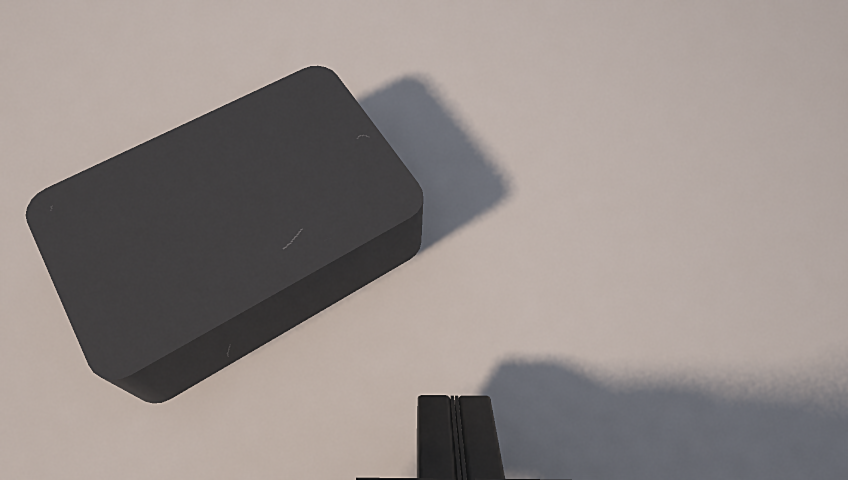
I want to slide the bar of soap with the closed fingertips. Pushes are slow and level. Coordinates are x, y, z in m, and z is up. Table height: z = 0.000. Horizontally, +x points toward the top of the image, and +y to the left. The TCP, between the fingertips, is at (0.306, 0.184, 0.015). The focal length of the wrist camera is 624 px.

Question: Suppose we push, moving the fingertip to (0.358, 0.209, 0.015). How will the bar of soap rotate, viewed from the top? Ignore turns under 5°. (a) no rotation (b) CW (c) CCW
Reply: c
